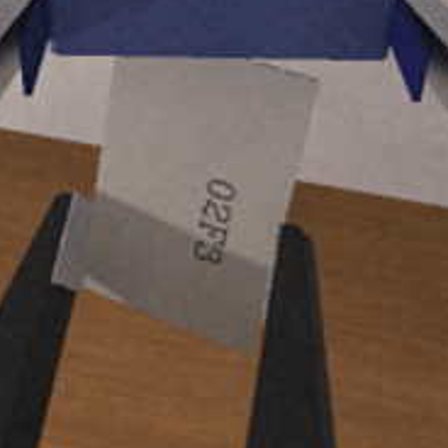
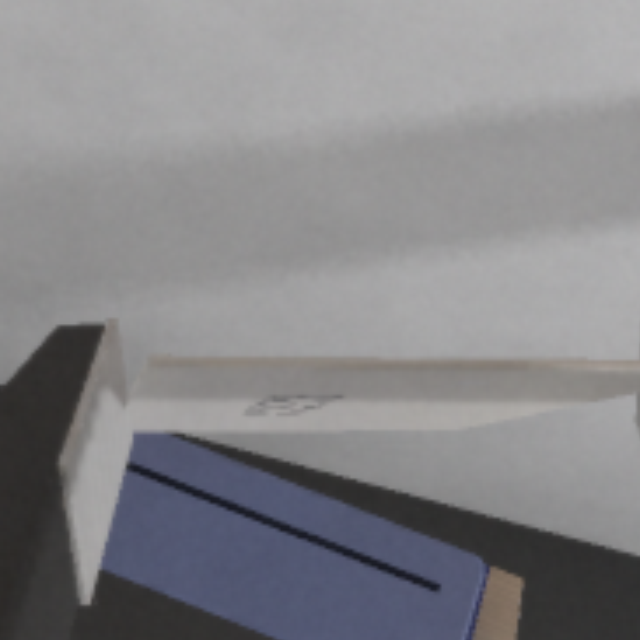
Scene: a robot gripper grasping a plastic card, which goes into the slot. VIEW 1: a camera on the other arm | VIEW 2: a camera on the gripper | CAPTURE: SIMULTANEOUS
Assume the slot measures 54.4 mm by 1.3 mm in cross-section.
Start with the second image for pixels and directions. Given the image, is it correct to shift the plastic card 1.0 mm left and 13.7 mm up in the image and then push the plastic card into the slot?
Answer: No. That move goes the wrong way. Swing the plastic card's tail end 8 deg left and 3 deg up in the image, pivoting on its tip. Twist it 22 deg clockwise, as seen from its tail end. Move the plastic card 1.0 mm left and 13.7 mm down in the image. Then push it straight in.
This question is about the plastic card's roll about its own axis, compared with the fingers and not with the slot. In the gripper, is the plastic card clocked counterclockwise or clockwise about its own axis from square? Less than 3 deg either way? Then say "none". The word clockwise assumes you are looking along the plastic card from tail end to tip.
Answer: none
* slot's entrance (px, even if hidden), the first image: (204,33)
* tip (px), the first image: (217,49)
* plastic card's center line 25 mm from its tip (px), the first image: (200,136)
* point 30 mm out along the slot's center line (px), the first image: (200,147)
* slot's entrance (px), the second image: (278,525)
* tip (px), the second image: (289,428)
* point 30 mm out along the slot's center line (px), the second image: (285,514)
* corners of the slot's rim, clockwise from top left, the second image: (126,460), (435,582), (432,590), (123,468)
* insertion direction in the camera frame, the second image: [-0.10, 0.39, 0.91]
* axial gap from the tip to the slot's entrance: 9.2 mm
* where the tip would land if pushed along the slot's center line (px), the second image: (286,435)
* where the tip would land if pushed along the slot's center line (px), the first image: (218,14)
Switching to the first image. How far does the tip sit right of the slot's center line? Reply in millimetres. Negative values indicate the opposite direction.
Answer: 3.3
